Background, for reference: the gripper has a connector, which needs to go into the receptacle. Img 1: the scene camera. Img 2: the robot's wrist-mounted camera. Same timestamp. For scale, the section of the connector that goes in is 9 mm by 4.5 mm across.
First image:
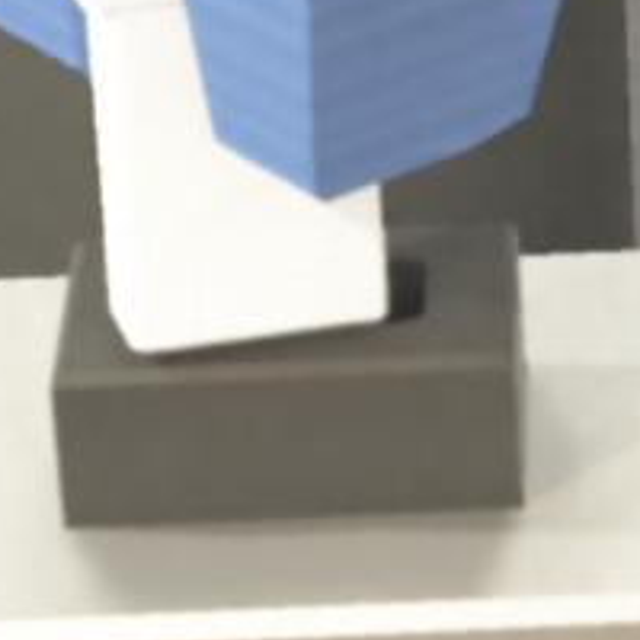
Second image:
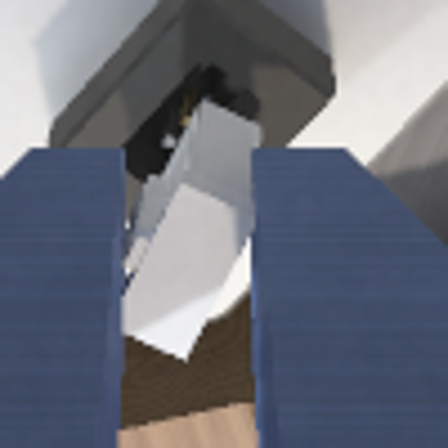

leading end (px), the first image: (250, 317)
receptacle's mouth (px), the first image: (288, 295)
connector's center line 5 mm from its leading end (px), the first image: (240, 183)
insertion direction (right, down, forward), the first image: [0.03, 0.89, 0.45]
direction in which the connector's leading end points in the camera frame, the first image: [0.03, 0.92, 0.38]
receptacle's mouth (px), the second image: (187, 131)
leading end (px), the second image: (204, 168)
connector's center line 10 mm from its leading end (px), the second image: (190, 236)
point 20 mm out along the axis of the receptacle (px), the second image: (174, 292)
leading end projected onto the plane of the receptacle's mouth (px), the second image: (204, 165)
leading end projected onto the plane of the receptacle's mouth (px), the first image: (250, 326)
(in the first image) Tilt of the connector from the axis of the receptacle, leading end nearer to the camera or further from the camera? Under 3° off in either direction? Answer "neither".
nearer
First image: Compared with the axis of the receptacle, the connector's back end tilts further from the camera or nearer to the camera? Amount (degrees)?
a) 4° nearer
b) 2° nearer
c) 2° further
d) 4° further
d
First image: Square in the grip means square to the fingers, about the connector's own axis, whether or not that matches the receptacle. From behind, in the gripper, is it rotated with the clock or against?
with
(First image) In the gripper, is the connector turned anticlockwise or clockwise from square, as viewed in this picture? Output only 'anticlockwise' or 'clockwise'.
clockwise
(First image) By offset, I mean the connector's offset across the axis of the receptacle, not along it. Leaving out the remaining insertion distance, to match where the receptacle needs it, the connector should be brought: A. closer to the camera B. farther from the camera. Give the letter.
B
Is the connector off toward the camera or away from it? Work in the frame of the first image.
toward
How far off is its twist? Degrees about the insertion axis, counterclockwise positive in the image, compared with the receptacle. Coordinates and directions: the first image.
+15
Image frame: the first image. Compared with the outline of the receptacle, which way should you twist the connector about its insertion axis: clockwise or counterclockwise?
Twist it clockwise.
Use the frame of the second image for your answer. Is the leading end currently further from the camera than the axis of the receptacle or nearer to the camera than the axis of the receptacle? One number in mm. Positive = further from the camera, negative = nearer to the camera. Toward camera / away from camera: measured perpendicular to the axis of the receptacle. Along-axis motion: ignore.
+2.4
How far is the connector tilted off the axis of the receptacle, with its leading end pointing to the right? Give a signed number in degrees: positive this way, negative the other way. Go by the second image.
+3
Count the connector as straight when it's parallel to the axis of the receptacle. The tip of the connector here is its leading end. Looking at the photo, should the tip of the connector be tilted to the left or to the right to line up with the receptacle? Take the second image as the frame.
To the left.
